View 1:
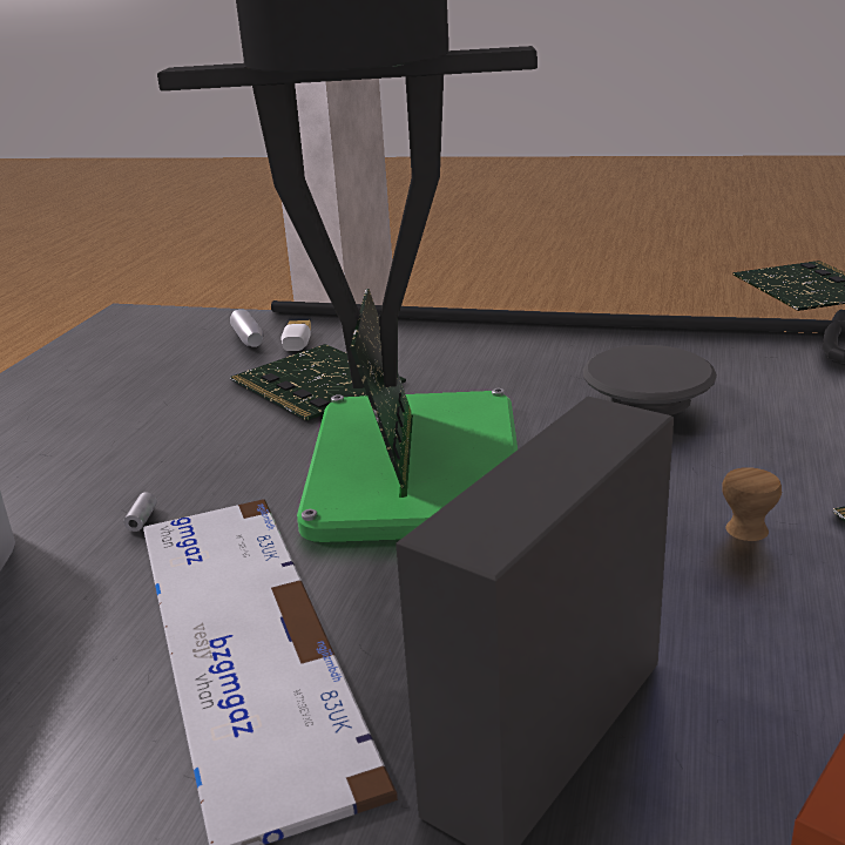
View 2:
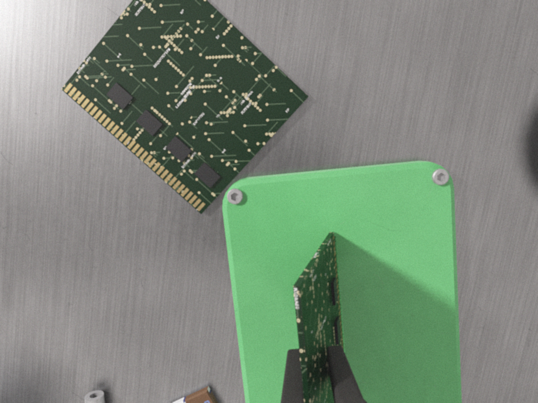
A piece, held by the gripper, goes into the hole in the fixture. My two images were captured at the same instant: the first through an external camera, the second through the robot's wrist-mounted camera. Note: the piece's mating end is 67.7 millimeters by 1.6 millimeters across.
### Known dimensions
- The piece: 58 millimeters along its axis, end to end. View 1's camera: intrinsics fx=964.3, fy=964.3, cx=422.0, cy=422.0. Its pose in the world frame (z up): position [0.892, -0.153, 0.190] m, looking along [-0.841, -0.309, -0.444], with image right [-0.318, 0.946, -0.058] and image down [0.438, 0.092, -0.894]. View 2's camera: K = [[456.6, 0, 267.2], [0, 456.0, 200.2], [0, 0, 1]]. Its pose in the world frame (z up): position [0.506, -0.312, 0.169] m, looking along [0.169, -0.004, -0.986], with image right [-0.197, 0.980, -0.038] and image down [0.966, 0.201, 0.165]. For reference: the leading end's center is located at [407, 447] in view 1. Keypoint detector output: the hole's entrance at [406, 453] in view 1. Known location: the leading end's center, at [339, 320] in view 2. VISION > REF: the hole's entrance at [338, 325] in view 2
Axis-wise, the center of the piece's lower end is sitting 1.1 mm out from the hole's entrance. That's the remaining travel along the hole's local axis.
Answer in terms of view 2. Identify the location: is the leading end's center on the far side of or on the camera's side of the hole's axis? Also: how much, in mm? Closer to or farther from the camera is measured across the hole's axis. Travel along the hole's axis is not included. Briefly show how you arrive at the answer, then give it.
View 2: leading end at [339, 320], hole at [338, 325]
View 1: leading end at [407, 447], hole at [406, 453]
Let g be the gap along the axis, d the offset away from view 2's camera, and s the offset to the right in view 2
s ≈ 0.6 mm
In view 2 it looks -1.7 mm out along the axis: 0.43 g + 0.9 d = -1.7
In view 1 it looks 2.2 mm out along the axis: 0.88 g - 0.47 d + 0.05 s = 2.2
Solving: g = 1.2 mm, d = -2.4 mm
=> camera's side, 2.4 mm
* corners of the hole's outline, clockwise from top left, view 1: [406, 415], [412, 415], [406, 497], [398, 497]
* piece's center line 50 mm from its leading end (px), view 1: [367, 335]
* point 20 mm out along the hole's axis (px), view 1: [403, 408]
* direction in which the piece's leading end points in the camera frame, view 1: [0.30, 0.87, 0.40]
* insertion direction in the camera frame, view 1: [0.06, 0.89, 0.44]
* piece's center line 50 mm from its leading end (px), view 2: [314, 397]
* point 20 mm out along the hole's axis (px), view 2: [345, 352]
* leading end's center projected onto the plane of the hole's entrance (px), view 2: [338, 319]
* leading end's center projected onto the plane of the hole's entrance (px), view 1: [407, 450]

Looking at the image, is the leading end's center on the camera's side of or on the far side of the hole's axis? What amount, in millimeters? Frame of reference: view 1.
far side, 2.5 mm

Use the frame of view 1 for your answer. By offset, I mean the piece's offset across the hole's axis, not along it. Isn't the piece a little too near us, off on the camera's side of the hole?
No
